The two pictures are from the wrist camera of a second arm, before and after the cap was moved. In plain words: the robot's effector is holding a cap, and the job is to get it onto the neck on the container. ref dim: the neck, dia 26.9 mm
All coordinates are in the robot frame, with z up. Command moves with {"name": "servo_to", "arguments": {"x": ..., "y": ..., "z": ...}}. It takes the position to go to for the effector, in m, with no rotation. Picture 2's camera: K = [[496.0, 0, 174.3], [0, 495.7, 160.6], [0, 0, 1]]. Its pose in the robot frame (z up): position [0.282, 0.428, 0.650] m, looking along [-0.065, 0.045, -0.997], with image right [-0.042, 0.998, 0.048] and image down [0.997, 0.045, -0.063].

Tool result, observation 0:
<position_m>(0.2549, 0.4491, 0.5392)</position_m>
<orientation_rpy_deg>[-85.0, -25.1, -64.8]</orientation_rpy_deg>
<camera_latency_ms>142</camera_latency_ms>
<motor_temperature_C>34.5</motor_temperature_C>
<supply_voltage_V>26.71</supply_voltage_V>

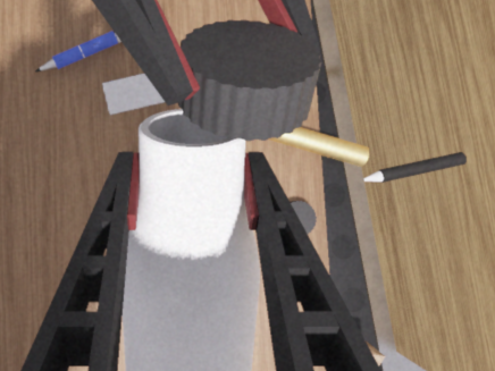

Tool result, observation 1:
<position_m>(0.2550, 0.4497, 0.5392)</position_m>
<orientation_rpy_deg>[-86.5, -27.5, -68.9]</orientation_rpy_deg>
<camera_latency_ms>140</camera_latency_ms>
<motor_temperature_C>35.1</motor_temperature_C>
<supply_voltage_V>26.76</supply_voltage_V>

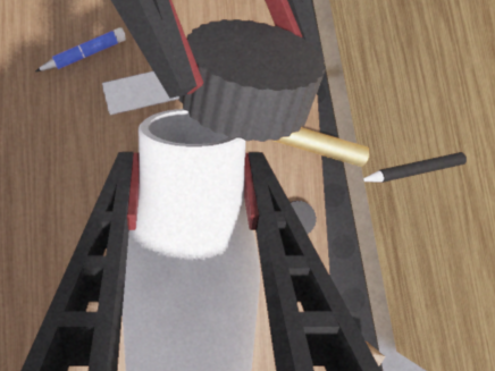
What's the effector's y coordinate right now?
0.4497
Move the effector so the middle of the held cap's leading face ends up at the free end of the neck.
{"name": "servo_to", "arguments": {"x": 0.2610, "y": 0.4382, "z": 0.5330}}
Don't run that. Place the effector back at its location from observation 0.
{"name": "servo_to", "arguments": {"x": 0.2549, "y": 0.4491, "z": 0.5392}}
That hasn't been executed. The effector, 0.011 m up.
{"name": "servo_to", "arguments": {"x": 0.2550, "y": 0.4497, "z": 0.5502}}
